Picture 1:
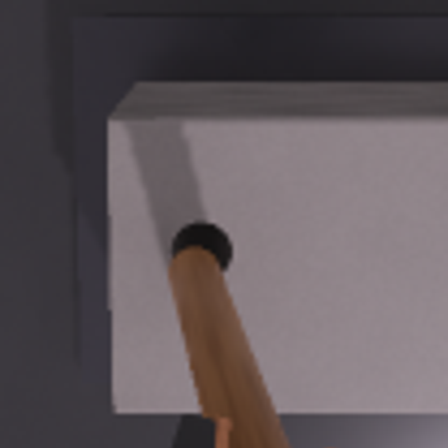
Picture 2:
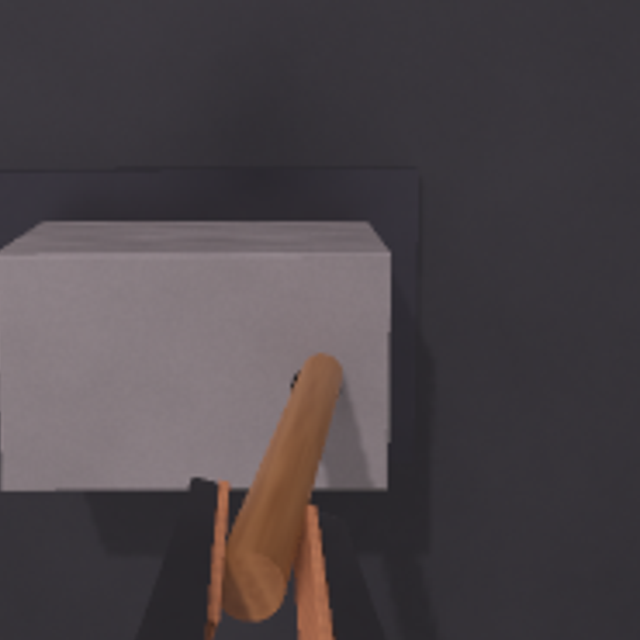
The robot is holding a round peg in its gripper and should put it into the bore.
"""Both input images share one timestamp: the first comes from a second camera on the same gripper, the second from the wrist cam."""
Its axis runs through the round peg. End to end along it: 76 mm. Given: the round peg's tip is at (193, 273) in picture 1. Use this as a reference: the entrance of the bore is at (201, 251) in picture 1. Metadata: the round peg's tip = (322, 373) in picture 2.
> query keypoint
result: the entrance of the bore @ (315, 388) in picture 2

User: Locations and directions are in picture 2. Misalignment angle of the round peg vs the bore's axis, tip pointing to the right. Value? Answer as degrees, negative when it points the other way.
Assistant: 8
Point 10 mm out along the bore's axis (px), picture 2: (318, 407)
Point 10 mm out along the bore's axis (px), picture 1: (197, 272)
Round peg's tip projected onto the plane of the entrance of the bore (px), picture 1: (194, 271)
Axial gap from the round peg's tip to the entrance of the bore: 0.6 mm
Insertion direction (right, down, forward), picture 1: [0.00, -0.16, 0.99]
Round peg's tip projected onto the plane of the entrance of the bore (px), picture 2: (321, 372)
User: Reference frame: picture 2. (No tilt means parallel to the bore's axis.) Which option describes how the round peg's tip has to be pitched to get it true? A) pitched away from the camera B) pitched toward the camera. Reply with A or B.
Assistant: B
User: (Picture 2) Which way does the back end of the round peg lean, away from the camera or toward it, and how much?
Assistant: Toward the camera, 3 degrees.
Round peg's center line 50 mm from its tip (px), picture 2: (283, 483)
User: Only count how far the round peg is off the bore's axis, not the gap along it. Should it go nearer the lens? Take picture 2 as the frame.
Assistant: No
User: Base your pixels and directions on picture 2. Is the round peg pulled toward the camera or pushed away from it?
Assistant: pulled
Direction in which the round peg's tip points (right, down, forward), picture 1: [-0.14, -0.17, 0.97]
